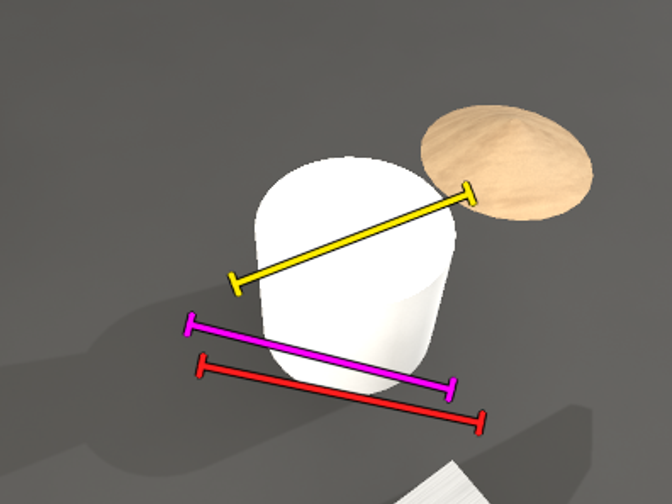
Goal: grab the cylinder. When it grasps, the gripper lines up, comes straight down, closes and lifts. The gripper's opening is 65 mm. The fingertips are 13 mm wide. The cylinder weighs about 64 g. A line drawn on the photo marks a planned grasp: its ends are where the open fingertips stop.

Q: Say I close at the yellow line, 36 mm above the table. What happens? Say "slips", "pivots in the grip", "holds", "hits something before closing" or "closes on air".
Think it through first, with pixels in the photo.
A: Open fingertips: (234, 284) and (469, 193)
Way in: clear.
The fingers overlap it by 4 mm from their tips.
Width at the pads: 46 mm
Once gripped, the pads press on it head-on.
Weight: about 64 g
Center of mass: (350, 276), 1 mm horizontally from the middle of where it's gripped
The pads can hold that.
Answer: holds
